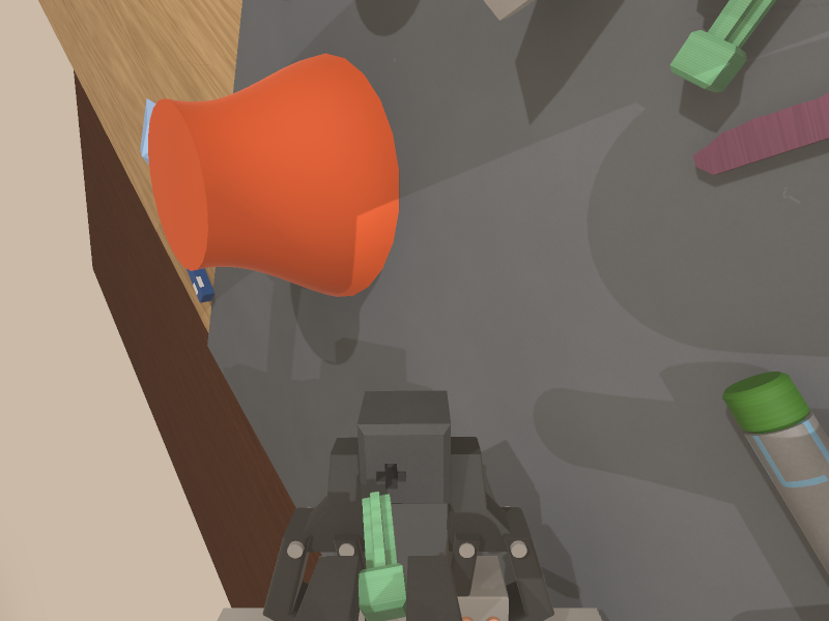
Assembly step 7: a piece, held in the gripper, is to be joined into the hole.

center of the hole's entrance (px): (391, 476)
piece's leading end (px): (376, 497)
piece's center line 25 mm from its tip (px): (385, 608)
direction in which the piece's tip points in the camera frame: [-0.14, -0.67, 0.73]
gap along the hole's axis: 5 mm
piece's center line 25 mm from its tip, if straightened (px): (365, 581)
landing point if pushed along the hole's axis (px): (378, 483)

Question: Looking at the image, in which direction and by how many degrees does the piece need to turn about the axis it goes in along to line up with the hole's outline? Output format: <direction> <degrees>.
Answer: clockwise 6

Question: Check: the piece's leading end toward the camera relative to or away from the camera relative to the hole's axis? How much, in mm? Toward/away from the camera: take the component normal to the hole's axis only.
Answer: away, 3 mm

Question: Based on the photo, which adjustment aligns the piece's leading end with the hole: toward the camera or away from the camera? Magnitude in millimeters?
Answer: toward, 3 mm

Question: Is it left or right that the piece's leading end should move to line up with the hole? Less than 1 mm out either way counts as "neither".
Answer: right

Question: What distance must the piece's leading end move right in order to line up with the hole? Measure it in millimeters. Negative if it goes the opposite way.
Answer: 3

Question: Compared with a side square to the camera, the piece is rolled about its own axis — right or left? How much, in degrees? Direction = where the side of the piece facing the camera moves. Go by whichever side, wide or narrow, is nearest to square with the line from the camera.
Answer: left, 6°

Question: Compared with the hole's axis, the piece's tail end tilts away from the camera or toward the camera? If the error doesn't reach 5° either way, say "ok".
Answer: away

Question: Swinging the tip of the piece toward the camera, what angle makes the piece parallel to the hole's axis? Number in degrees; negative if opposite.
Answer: -24
